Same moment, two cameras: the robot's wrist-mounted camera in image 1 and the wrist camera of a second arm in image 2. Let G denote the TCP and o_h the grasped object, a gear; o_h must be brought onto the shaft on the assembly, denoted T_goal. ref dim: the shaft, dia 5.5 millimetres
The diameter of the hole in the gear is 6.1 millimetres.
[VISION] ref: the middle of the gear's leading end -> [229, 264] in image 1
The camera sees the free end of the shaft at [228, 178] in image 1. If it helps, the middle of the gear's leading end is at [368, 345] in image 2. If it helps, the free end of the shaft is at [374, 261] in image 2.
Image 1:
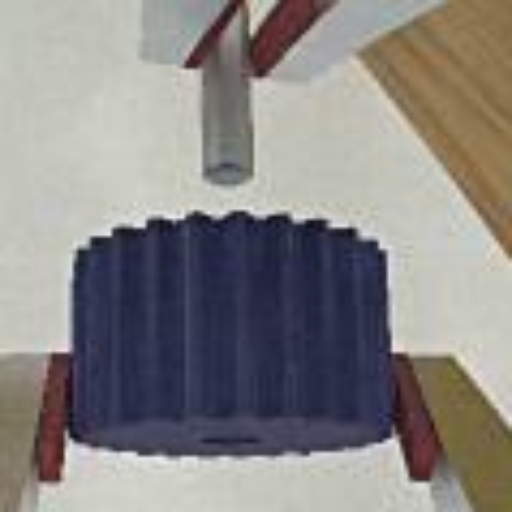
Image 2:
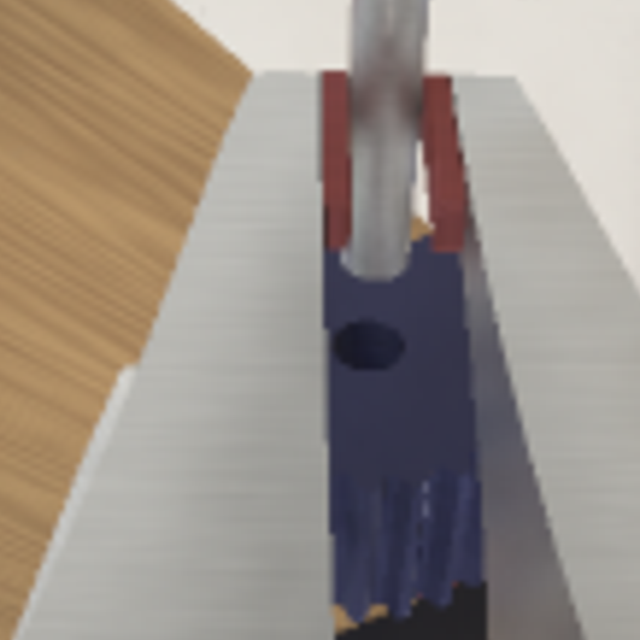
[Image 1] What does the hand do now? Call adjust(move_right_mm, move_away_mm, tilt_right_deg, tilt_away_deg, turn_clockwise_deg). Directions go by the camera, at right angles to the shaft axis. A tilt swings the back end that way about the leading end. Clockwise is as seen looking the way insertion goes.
adjust(0.0, 0.0, 0, 0, 0)
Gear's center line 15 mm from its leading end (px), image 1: [231, 410]
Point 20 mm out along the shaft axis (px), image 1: [231, 365]
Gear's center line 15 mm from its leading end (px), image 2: [359, 460]
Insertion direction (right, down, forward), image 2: [0.01, -0.83, -0.56]
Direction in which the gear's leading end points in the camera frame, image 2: [0.01, -0.83, -0.56]
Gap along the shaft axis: 9.5 mm
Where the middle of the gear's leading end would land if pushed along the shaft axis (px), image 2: [374, 261]
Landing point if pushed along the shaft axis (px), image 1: [228, 178]

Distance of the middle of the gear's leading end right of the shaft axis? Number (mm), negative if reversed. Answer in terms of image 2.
0.0
